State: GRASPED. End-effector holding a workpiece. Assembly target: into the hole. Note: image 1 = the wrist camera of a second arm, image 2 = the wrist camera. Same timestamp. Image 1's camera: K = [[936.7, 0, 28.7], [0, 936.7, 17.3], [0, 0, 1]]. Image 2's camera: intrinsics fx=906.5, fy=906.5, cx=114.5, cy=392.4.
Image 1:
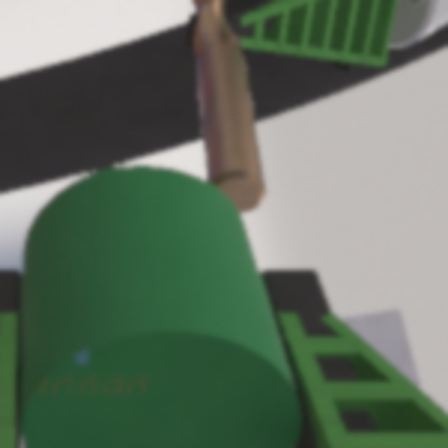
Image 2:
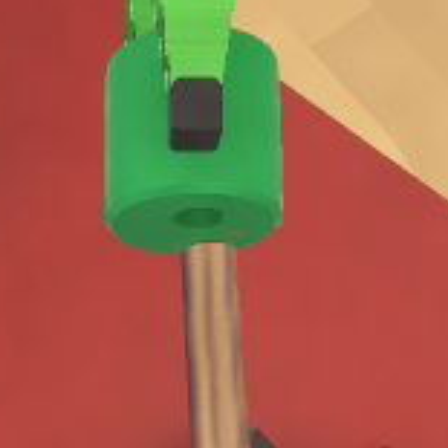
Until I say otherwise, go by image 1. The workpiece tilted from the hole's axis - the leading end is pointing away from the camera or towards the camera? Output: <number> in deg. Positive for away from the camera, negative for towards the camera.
0.4
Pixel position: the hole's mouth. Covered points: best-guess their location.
(163, 245)
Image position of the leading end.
(237, 196)
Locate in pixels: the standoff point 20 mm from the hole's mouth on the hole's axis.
(149, 170)
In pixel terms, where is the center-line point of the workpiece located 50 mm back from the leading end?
(218, 46)
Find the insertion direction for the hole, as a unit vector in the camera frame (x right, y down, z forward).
[0.00, 0.48, -0.88]
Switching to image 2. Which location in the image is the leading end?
(207, 249)
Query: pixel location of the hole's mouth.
(199, 218)
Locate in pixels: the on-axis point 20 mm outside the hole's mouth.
(200, 312)
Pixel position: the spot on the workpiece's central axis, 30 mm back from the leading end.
(217, 404)
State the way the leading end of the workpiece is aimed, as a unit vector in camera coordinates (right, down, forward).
[-0.03, -0.95, 0.30]
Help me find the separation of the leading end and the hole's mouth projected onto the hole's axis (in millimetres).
12.2 mm
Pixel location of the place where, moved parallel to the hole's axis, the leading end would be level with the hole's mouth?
(207, 188)
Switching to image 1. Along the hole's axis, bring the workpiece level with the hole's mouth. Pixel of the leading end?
(251, 244)
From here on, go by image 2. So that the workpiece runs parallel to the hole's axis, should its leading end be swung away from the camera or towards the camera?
Towards
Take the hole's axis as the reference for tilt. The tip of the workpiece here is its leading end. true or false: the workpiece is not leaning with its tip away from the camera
false
